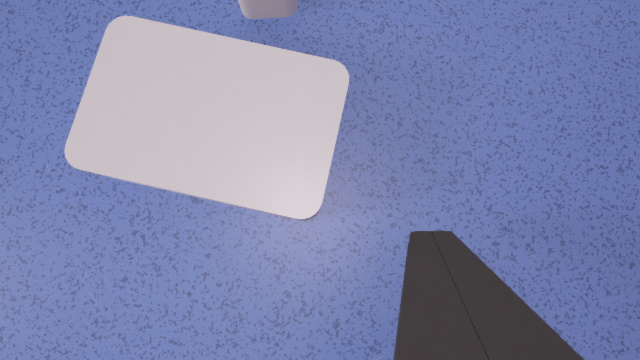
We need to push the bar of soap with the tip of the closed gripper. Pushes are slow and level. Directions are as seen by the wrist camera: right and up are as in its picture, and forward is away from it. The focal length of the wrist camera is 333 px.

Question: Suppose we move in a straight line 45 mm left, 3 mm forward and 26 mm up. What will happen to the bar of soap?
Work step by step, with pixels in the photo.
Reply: The push goes from (427, 237) to (293, 161).
In the photo, it goes mostly left.
The center of mass is at (220, 124). Projected to the push's height, it's at (213, 117).
The push's line passes through the center of mass.
Pushing left, through the center of mass, slides it with almost no turn.
Answer: It slides along with almost no turn.

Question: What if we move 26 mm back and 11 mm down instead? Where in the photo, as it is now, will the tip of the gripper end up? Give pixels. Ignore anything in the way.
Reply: (459, 295)

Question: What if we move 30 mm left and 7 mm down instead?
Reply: (339, 259)
